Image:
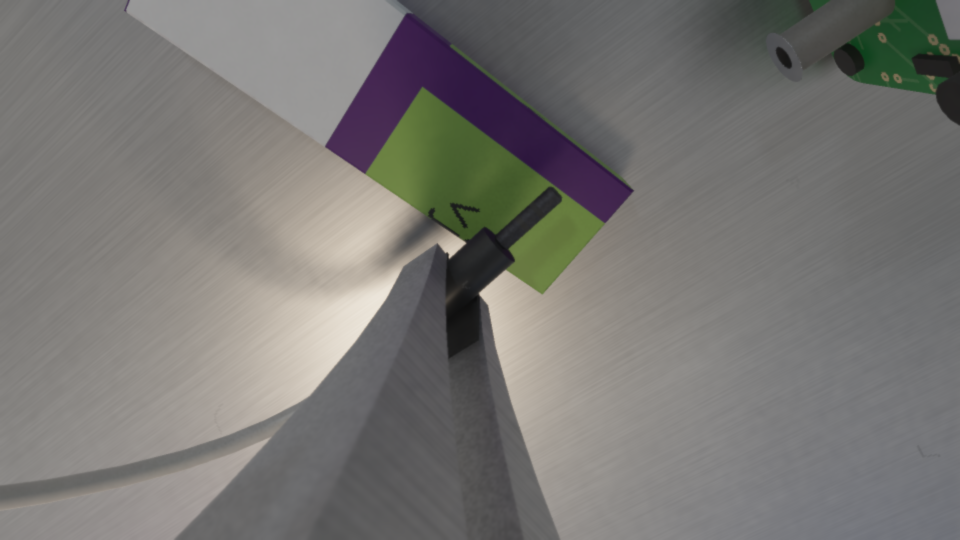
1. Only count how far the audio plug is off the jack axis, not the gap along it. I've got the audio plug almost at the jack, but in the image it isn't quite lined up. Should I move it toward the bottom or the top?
bottom

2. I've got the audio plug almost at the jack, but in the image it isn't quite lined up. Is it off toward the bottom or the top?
top

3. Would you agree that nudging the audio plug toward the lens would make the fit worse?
Yes

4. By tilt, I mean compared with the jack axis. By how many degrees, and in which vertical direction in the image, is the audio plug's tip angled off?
8° up
